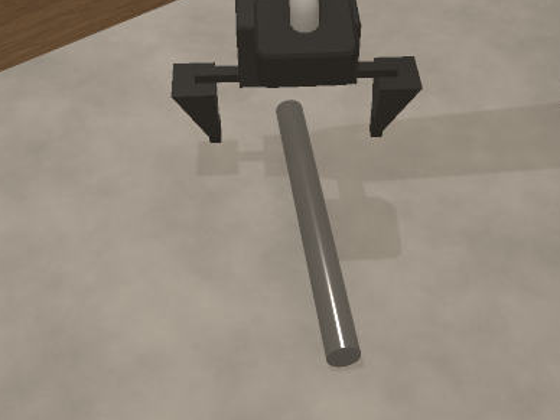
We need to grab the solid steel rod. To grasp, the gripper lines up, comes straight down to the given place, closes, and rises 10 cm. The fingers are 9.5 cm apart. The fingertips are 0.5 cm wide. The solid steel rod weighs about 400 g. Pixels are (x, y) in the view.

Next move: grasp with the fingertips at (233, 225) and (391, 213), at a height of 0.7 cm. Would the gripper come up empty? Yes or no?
No
